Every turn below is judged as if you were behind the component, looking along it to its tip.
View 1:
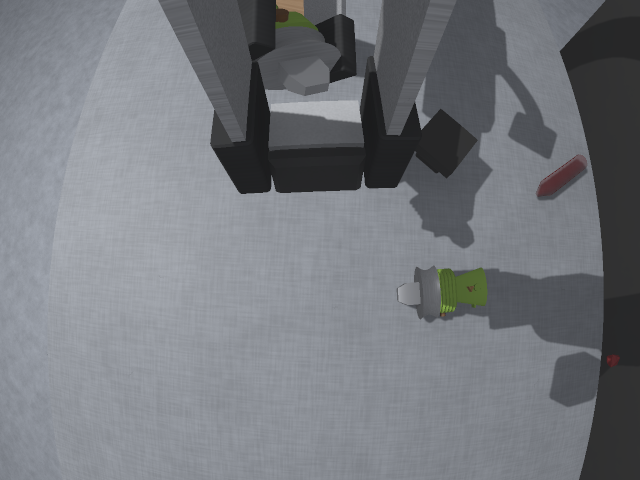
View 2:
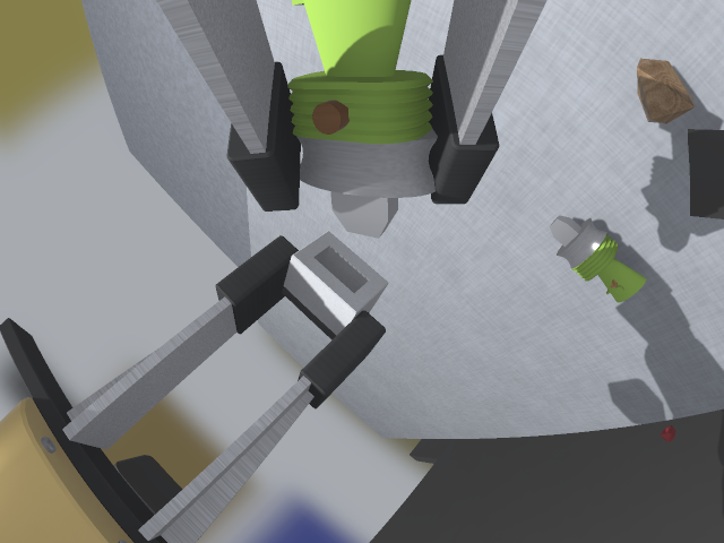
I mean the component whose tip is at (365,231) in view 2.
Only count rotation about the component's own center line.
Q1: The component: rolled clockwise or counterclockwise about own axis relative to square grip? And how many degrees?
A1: clockwise, 27°
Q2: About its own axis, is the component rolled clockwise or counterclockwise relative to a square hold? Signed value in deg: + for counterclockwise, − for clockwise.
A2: -27
